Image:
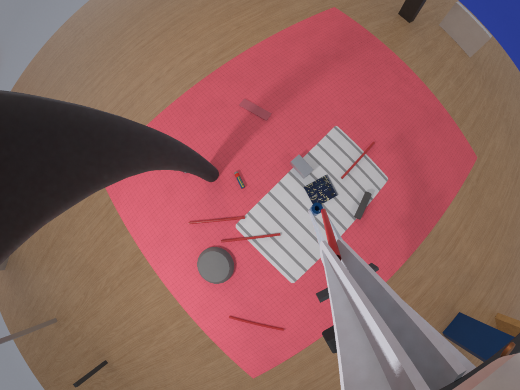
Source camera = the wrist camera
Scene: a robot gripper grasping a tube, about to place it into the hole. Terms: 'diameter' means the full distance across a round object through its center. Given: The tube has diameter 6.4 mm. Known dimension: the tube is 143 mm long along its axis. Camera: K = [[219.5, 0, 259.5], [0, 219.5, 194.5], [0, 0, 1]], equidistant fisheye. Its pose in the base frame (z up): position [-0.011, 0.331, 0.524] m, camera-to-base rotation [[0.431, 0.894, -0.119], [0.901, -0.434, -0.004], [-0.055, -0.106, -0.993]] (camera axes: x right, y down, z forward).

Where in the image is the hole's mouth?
(317,208)
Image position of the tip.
(323,211)
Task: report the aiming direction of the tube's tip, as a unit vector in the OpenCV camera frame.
[0.22, -0.14, 0.97]
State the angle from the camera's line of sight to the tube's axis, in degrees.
12
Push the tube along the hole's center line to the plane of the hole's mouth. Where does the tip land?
(321,212)
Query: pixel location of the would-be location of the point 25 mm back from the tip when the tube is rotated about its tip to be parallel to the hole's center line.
(326,208)
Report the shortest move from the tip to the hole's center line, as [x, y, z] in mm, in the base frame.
[-7.4, -3.0, -0.9]
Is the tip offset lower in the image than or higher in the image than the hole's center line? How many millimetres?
5.5 mm lower
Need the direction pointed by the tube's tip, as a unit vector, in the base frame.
[-0.14, 0.25, -0.96]
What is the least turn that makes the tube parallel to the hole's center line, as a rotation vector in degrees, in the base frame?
[-13, -14, -2]
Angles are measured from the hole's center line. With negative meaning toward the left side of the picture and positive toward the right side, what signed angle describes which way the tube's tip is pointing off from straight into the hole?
+6°
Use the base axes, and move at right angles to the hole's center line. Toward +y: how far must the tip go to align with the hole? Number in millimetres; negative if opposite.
-3.0
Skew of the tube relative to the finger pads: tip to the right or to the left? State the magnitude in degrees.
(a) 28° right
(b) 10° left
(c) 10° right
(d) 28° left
c
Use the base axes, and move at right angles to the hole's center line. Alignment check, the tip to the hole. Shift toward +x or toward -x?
-x
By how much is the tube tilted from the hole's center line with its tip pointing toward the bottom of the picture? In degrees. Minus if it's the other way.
-18
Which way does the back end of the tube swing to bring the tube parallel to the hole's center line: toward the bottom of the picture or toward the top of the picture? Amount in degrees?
18° up
